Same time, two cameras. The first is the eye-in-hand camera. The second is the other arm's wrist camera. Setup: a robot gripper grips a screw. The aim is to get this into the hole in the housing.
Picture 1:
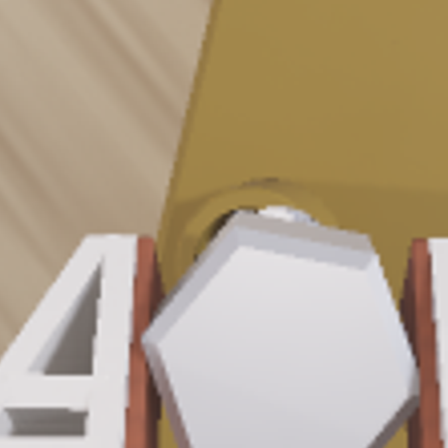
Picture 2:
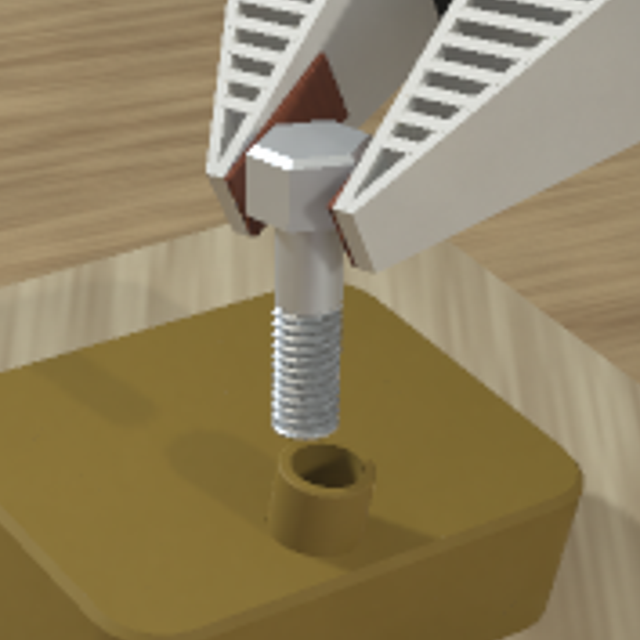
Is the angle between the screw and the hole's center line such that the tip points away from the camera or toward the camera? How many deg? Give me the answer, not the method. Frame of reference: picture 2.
toward, 7 deg

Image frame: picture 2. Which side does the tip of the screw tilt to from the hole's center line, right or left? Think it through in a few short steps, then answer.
Tip at (305, 426)
30 mm back along its center line: (310, 229)
If it were straight, that would be at (340, 243)
The difference has a component of 32.5 px left
At about 7.23 px/mm, that's 32.5 / 7.23 = 4.5 mm
Its rear end leans asin(4.5 / 30) = 9° that way, so its tip points right
Answer: right

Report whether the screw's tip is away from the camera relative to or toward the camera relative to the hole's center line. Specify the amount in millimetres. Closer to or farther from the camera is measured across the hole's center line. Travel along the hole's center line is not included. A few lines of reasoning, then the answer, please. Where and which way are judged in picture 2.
Picture 2: tip at (305, 426), hole at (327, 465)
Picture 1: tip at (282, 261), hole at (249, 267)
Let g be the gap along the axis, d the offset away from picture 2's camera, and s the offset to the right in picture 2
s ≈ -4.3 mm
In picture 2 it looks 5.1 mm out along the axis: 0.82 g + 0.57 d = 5.1
In picture 1 it looks 1.1 mm across the axis (down is positive): 1.0 d = 1.1
Solving: g = 5.5 mm, d = 1.1 mm
Answer: away, 1.1 mm

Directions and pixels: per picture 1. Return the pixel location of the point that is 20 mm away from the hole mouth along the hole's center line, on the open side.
(197, 301)

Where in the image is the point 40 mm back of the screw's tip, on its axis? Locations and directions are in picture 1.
(282, 361)

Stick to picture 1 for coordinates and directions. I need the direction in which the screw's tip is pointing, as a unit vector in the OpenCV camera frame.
[0.05, 0.12, 0.99]

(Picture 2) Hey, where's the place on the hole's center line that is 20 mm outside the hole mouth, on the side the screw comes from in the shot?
(350, 349)

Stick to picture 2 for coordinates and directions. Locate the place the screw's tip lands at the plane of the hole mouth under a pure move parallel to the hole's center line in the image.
(299, 456)

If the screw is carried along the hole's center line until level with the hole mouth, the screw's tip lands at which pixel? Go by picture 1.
(293, 253)

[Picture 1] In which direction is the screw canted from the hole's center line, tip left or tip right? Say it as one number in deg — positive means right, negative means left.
-11

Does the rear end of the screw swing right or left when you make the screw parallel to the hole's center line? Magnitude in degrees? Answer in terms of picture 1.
left, 11 deg

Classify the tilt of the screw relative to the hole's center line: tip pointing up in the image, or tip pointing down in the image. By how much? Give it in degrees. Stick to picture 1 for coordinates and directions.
up, 1 deg

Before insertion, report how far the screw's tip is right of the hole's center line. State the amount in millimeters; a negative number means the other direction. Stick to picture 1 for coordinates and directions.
4.3

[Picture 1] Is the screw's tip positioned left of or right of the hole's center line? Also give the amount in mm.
right, 4.3 mm
